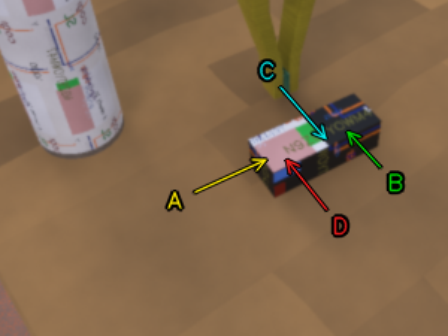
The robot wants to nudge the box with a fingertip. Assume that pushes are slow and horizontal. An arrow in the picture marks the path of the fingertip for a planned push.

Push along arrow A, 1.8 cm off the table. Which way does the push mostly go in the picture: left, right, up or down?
right

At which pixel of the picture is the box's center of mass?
(316, 143)

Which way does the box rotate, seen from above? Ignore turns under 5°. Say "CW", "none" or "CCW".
none
